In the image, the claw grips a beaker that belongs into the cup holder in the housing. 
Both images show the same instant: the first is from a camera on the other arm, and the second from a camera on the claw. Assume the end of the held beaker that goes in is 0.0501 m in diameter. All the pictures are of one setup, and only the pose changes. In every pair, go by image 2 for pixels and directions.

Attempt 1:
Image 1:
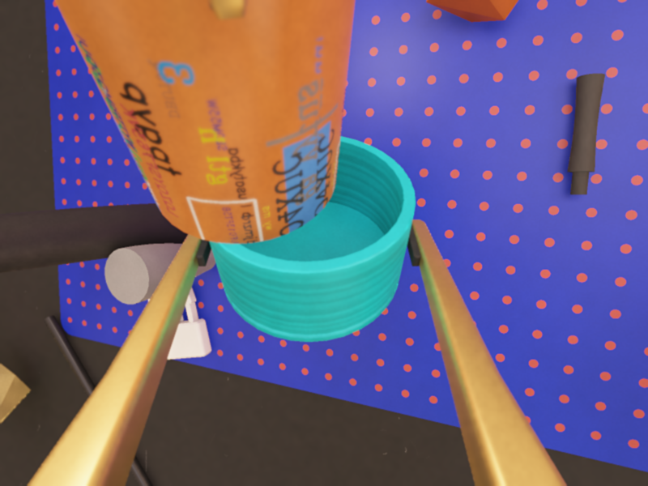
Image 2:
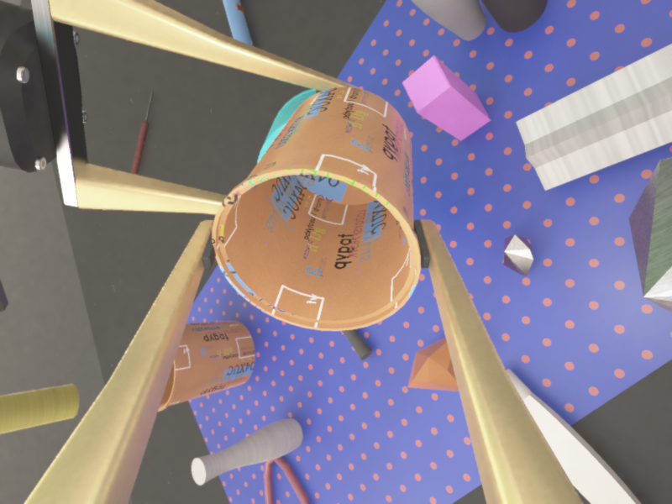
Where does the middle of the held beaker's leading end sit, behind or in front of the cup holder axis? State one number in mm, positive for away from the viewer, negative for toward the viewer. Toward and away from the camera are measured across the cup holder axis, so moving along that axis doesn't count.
-16.3

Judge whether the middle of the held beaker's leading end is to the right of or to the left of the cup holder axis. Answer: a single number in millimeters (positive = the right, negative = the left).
+7.1
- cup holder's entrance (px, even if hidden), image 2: (325, 182)

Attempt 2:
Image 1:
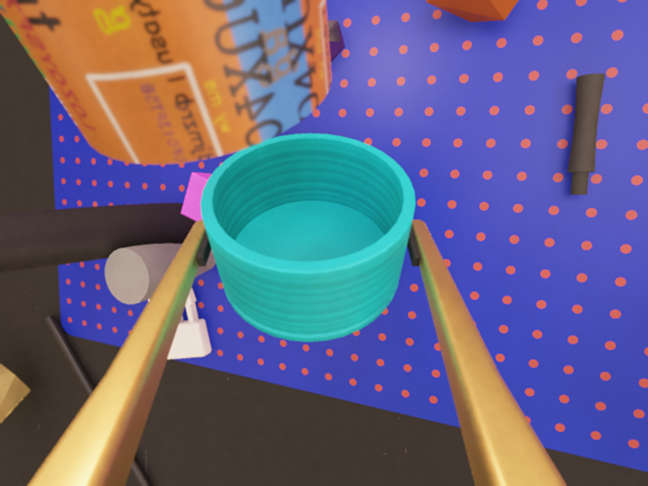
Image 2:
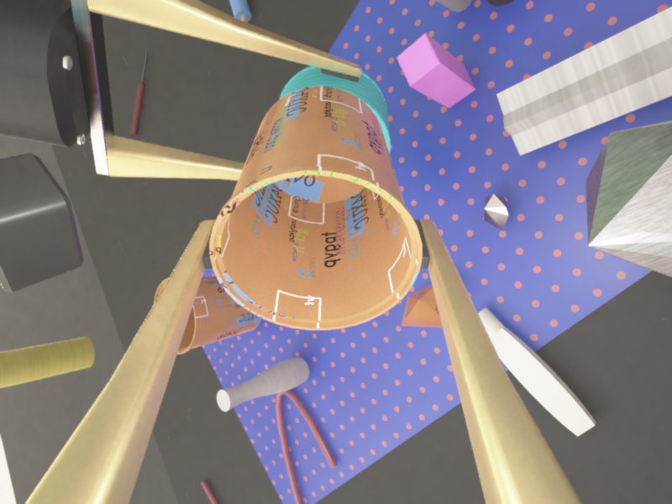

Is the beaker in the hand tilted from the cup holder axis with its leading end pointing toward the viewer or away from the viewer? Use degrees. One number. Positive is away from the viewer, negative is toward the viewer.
+7

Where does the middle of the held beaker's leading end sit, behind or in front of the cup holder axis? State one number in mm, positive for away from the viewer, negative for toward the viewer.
-20.1

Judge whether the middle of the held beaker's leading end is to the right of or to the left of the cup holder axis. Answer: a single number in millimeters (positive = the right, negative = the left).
-3.6
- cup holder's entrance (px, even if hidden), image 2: (329, 150)

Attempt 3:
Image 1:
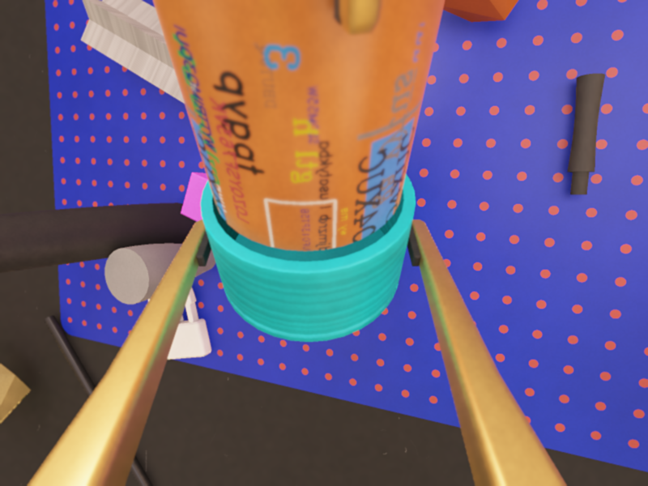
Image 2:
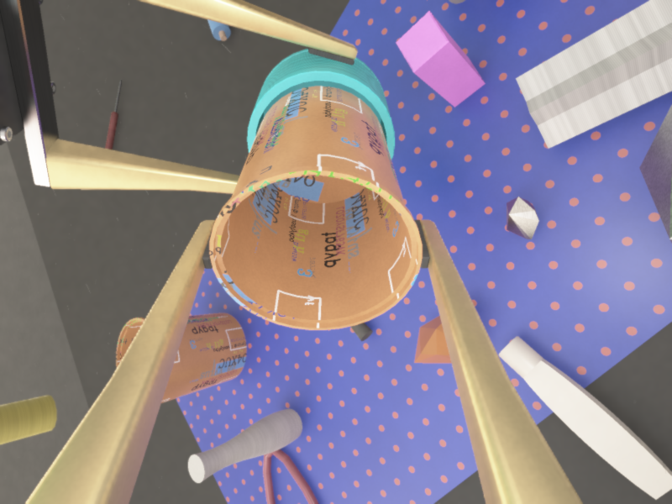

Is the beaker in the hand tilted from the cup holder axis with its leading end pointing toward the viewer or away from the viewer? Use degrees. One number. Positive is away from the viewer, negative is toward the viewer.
0

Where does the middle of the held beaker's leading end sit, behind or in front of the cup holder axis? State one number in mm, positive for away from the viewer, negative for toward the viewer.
0.0

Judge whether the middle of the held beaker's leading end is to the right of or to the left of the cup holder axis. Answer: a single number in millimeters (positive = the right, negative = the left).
0.0
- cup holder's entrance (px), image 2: (321, 148)

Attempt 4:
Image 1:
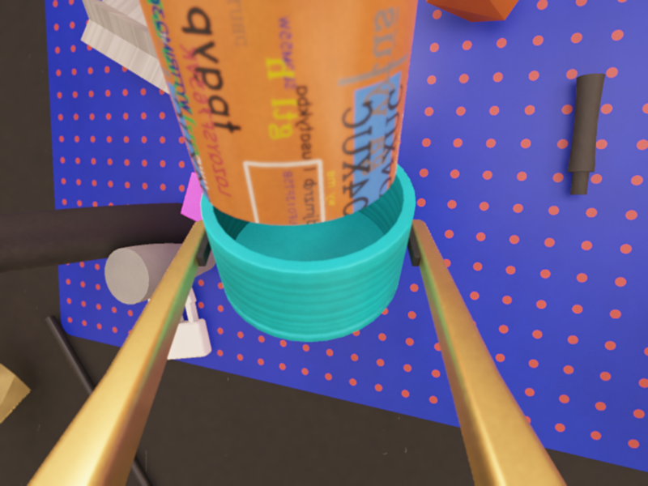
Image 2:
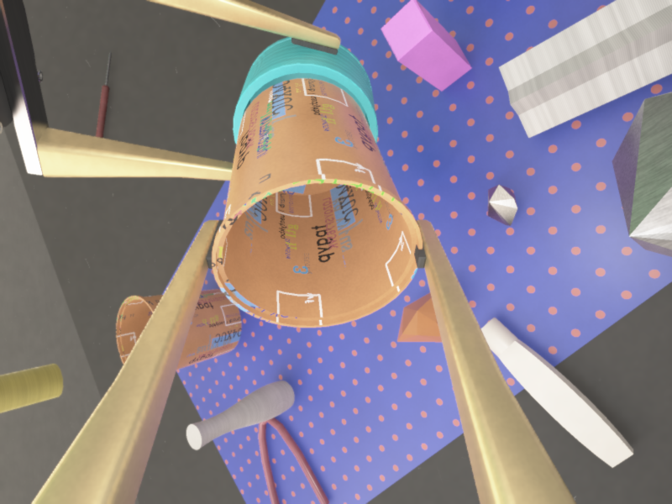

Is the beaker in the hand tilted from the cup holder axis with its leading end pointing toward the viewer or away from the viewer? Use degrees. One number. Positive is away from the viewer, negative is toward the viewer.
+1

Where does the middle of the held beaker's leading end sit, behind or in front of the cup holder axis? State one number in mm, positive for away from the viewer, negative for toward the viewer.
-2.5

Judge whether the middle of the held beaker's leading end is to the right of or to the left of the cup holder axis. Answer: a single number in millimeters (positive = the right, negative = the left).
-0.3
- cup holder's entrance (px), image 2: (306, 137)

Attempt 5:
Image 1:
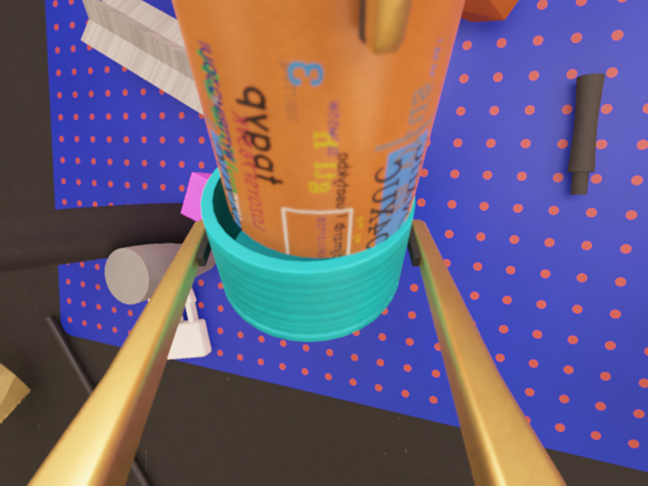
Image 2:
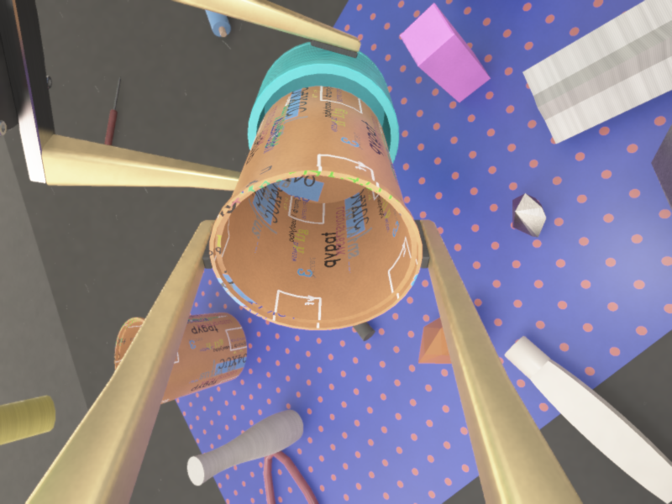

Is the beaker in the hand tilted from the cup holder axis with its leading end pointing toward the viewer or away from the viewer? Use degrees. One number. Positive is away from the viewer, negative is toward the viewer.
0

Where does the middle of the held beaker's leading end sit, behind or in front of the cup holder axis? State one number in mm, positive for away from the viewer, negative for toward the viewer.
+3.2

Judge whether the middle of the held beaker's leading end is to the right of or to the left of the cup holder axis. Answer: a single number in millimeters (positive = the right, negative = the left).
-0.8
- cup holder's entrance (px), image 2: (323, 143)
